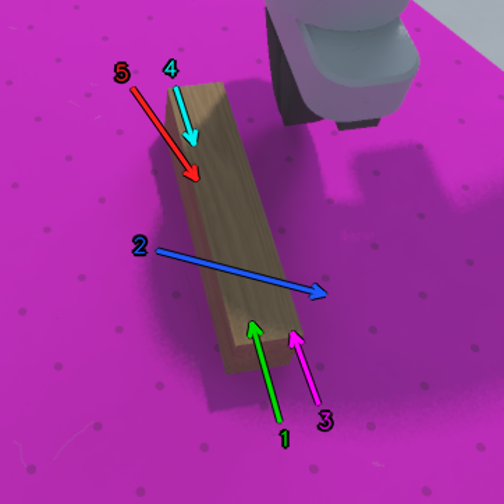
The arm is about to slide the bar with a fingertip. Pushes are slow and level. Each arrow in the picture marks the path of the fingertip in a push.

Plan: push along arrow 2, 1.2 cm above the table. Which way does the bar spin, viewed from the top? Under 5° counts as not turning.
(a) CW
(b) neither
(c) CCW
c
